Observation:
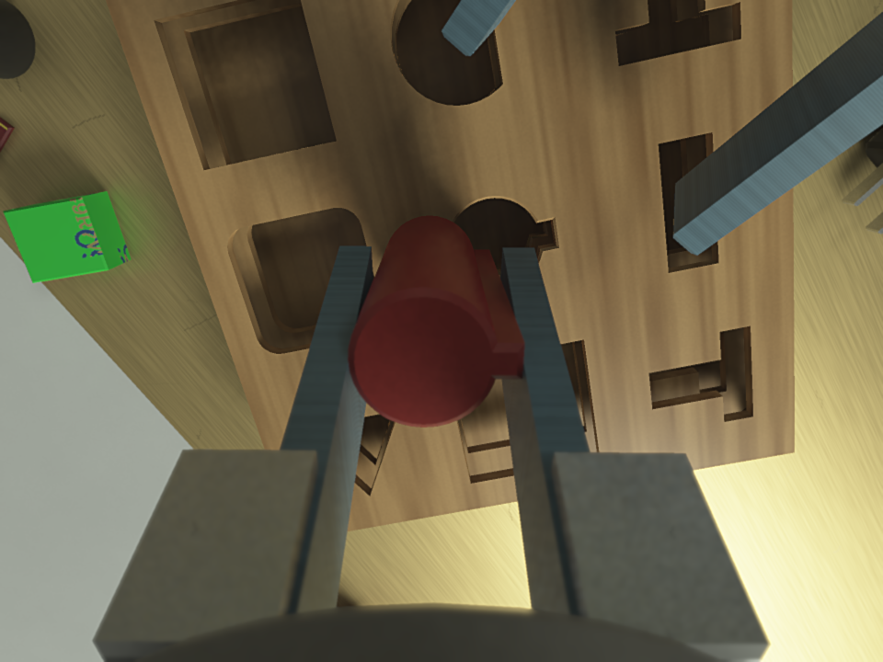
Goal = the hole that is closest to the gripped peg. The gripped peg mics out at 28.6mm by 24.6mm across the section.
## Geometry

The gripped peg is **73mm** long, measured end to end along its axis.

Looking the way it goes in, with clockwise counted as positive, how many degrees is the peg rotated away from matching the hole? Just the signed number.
+12.4
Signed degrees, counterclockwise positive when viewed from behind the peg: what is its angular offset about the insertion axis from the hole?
-12.4
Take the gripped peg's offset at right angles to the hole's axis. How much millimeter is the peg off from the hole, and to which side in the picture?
17.8 mm to the left
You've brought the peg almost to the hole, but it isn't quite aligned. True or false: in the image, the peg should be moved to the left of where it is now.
False
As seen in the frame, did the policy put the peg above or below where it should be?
Below
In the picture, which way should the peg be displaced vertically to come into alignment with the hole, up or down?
Up
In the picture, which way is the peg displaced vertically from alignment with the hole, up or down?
Down
